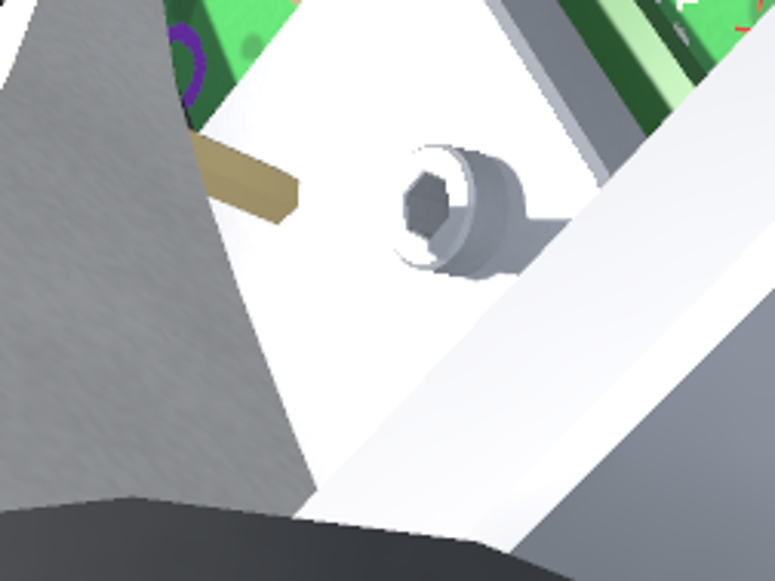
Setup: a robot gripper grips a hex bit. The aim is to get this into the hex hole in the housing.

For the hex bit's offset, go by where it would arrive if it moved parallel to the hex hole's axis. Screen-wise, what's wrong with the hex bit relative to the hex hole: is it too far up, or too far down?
It's too far down on the screen.
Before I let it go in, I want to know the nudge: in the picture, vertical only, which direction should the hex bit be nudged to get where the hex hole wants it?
Up
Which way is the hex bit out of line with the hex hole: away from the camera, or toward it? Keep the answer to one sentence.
It is out of line away from the camera.
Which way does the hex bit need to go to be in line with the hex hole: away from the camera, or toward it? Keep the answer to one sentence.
It needs to go toward the camera.
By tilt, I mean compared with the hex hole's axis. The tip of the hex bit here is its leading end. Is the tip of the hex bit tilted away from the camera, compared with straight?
Yes
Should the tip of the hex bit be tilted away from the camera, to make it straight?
No
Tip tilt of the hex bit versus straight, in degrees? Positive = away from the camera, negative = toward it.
+8°
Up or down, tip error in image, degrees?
Down 8°
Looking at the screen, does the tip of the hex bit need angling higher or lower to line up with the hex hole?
Higher
